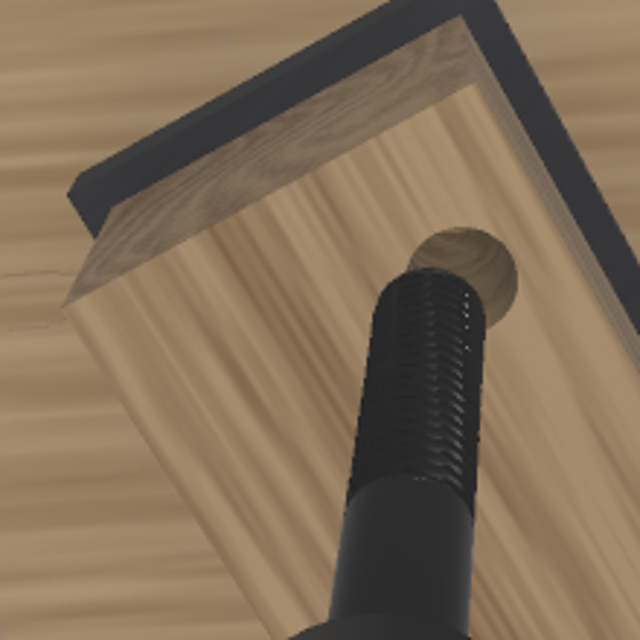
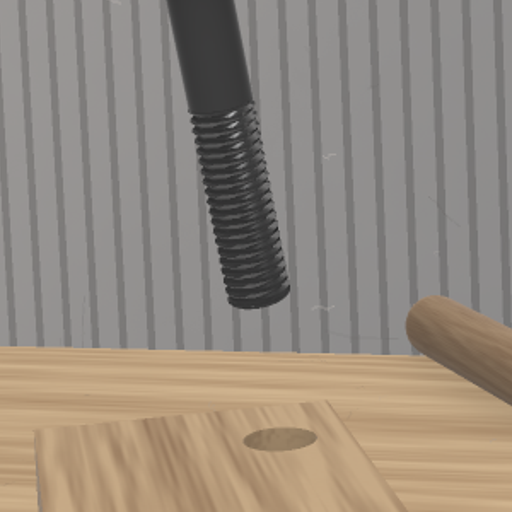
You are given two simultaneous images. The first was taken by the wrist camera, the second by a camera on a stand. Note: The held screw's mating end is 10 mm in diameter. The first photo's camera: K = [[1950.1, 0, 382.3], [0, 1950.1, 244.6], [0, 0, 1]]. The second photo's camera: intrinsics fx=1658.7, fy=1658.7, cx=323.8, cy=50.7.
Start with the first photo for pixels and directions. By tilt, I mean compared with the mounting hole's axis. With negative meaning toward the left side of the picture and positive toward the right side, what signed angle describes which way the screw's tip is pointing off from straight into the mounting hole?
+5°
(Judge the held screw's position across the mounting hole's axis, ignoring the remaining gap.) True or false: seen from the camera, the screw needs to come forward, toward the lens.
False
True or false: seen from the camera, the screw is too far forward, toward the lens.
True
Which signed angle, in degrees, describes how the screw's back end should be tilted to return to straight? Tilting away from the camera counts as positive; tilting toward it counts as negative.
-12°
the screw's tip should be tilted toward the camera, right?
no
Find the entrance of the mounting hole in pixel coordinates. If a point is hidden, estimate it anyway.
(461, 281)
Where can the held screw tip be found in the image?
(430, 314)
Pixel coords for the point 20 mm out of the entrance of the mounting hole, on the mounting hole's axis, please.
(470, 349)
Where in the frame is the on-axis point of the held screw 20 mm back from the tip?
(416, 444)
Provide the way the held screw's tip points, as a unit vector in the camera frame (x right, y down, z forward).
[0.07, -0.48, 0.88]
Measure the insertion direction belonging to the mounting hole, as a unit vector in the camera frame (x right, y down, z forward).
[0.00, -0.28, 0.96]
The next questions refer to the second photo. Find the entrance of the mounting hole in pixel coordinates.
(280, 439)
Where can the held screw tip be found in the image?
(259, 296)
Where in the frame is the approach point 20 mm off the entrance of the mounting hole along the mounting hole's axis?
(274, 307)
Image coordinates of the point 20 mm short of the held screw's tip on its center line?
(234, 172)
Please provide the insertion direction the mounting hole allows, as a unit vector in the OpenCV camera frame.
[0.04, 1.00, 0.09]
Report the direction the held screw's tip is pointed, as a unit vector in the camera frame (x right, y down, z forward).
[0.17, 0.95, 0.26]
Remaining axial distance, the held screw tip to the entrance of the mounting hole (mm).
20.8 mm
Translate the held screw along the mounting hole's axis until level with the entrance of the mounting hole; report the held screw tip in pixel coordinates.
(265, 430)
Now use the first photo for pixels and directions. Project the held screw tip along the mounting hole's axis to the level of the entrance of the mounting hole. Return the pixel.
(425, 247)
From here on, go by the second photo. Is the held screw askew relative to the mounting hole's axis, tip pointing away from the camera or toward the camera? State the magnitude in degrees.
away, 10 deg
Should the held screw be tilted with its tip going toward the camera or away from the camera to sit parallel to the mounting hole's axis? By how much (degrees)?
toward, 10 deg
